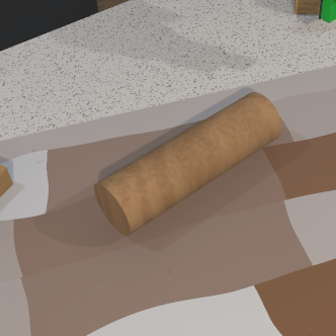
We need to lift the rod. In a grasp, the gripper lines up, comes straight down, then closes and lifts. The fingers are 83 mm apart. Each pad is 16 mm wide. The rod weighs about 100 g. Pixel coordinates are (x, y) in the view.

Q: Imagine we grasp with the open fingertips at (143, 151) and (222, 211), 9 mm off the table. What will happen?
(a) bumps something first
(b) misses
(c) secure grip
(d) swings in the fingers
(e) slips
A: c
